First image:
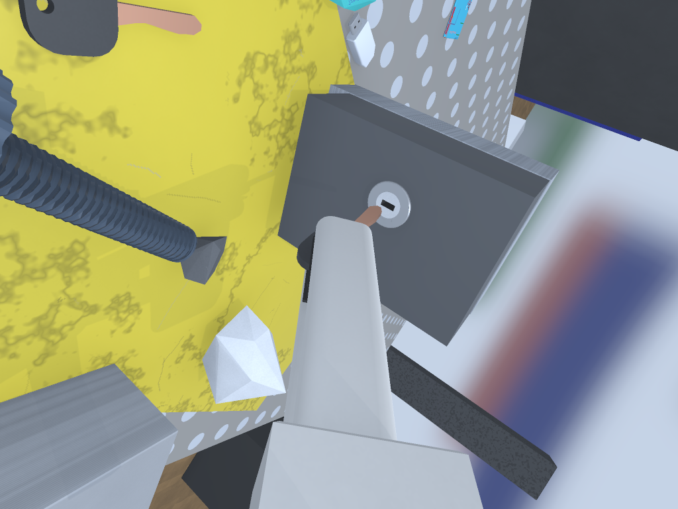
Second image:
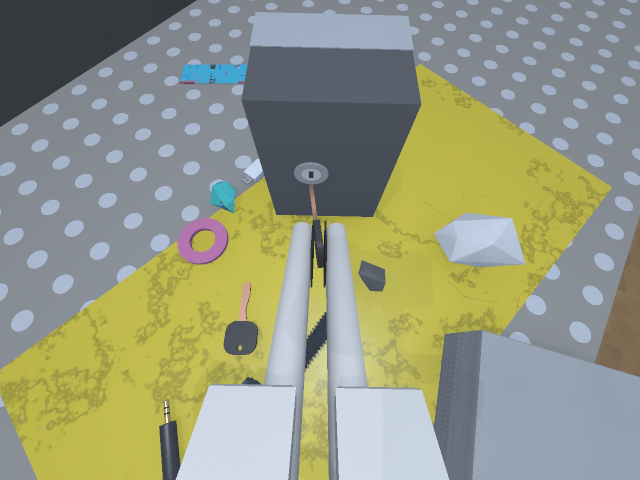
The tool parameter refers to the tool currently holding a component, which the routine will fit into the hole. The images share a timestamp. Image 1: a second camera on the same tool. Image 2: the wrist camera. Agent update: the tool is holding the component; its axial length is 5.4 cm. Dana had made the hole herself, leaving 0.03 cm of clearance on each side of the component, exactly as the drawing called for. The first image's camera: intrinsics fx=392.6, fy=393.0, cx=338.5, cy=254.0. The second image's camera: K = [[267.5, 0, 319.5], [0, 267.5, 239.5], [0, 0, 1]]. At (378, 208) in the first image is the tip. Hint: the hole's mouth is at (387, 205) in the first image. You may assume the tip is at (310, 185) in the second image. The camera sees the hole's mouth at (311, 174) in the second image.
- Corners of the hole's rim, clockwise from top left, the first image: (382, 199), (395, 206), (393, 211), (380, 204)
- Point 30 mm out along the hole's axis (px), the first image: (353, 222)
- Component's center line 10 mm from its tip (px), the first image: (369, 218)
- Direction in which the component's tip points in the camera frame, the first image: [0.47, -0.49, 0.73]
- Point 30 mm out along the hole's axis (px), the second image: (309, 217)
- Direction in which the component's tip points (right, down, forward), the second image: [-0.12, -0.86, 0.50]
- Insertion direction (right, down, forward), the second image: [0.02, -0.93, 0.37]
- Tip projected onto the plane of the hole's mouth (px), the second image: (311, 175)
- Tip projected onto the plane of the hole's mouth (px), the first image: (386, 204)
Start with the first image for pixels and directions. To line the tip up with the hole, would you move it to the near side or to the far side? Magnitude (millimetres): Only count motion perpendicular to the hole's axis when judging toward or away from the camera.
Near side, 0.5 mm
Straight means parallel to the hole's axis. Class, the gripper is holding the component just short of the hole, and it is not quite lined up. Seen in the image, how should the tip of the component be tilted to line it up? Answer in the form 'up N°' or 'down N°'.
down 11°
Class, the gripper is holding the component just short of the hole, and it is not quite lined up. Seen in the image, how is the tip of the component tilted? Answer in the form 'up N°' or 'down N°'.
up 11°
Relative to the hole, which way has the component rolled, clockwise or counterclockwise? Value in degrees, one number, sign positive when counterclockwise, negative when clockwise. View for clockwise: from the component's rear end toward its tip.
0
